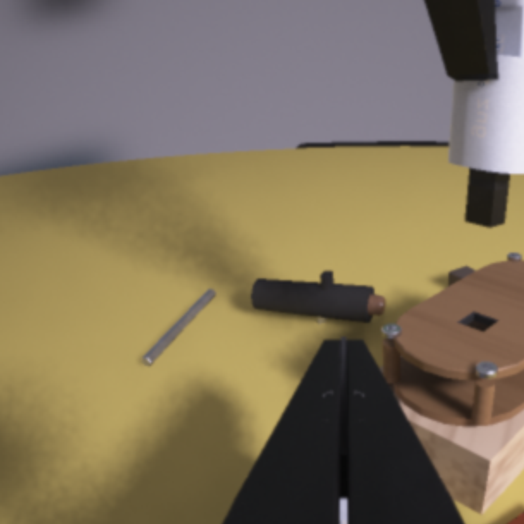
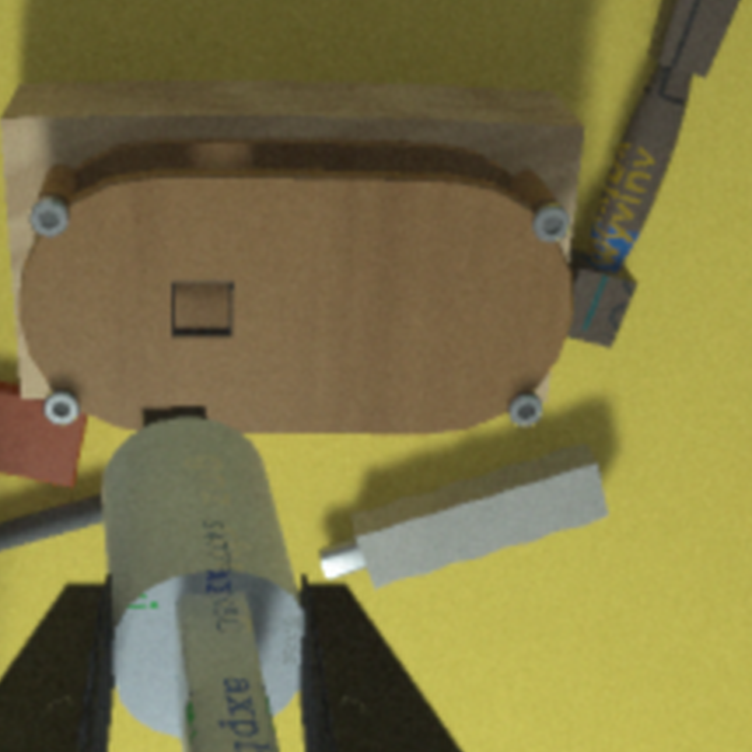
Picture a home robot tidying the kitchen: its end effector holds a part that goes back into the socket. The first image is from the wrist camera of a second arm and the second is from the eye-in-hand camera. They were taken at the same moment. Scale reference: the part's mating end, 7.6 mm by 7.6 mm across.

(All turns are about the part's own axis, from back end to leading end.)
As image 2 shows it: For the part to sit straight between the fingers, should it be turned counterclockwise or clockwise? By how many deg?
0.0°
